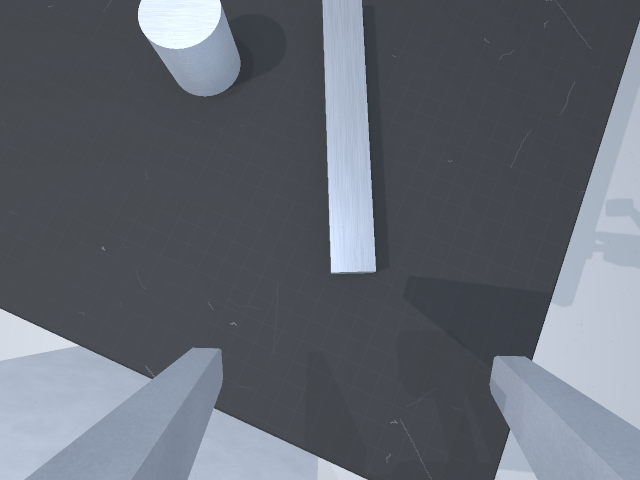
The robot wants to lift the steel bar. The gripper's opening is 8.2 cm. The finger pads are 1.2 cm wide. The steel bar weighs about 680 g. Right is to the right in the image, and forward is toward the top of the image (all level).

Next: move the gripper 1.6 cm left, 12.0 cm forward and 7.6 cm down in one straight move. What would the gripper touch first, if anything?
Nothing

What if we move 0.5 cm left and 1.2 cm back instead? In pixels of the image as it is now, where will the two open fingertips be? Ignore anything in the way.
(205, 404) and (479, 412)

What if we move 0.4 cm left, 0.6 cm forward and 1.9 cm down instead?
(226, 337) and (454, 343)
